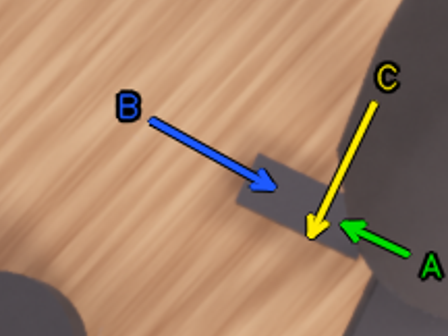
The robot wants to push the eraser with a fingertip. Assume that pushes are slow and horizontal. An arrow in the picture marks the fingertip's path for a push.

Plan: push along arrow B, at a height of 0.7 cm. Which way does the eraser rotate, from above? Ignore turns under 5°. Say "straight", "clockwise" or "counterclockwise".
straight
